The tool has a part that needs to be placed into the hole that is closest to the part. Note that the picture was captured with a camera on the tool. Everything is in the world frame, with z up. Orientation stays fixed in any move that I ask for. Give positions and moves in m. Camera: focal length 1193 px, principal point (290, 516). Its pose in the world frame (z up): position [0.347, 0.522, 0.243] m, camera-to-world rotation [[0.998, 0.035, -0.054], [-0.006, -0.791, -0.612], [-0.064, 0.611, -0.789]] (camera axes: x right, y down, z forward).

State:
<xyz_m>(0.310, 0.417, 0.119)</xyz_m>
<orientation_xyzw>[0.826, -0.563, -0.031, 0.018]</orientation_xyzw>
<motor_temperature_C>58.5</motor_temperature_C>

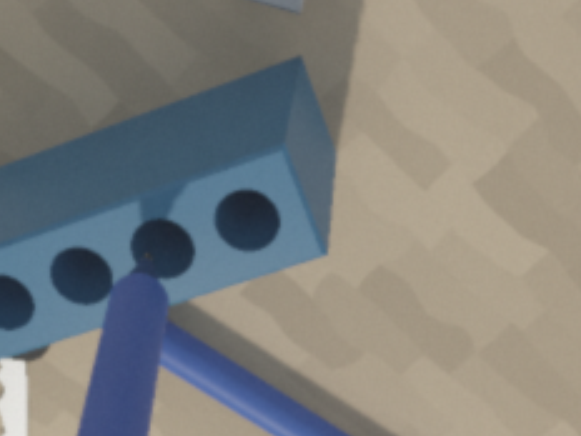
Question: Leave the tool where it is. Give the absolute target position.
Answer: (0.310, 0.417, 0.119)
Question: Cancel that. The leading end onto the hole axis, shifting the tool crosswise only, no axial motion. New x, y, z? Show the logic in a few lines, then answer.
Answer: Now at (0.310, 0.417, 0.119)
Move by (0.003, 0.001, 0.000)
x: 0.310 + 0.003 = 0.313
y: 0.417 + 0.001 = 0.418
z: 0.119 + 0.000 = 0.119
Answer: (0.313, 0.418, 0.119)
